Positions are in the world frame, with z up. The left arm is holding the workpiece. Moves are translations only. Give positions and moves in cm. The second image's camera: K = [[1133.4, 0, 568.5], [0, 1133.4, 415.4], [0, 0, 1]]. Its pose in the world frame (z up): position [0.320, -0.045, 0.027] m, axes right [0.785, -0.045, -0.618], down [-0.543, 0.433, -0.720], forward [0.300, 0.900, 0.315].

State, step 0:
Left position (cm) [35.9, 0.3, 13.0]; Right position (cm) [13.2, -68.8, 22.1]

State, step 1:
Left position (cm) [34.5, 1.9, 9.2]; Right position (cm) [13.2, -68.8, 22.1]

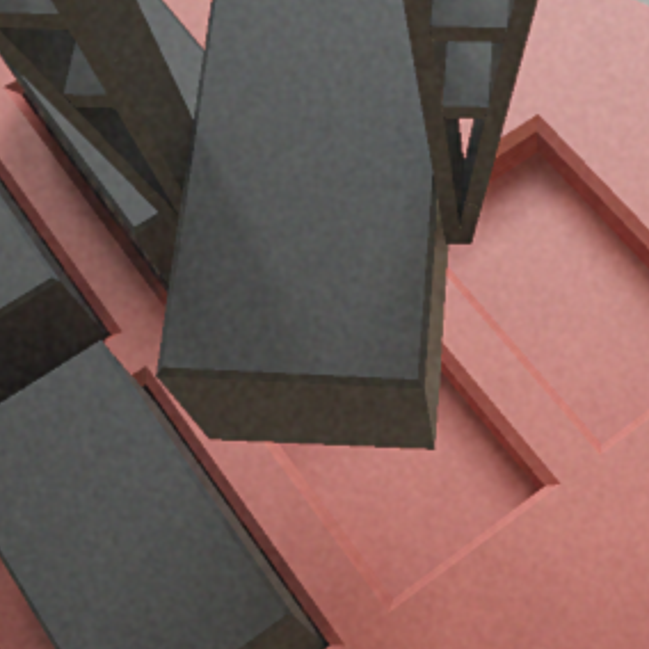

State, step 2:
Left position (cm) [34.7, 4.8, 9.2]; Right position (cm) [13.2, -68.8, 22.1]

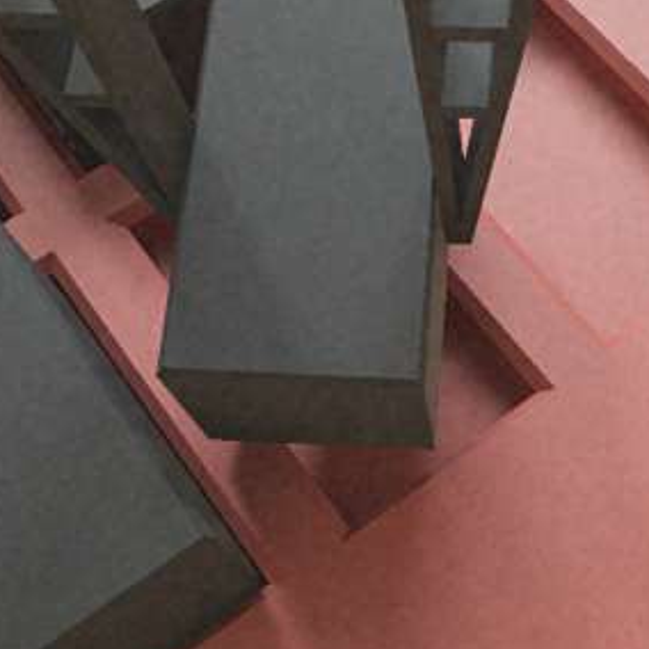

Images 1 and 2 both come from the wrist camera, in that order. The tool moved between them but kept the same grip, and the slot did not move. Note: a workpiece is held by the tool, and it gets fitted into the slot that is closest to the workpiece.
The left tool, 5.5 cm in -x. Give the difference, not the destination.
[-5.5, 0.0, 0.0]
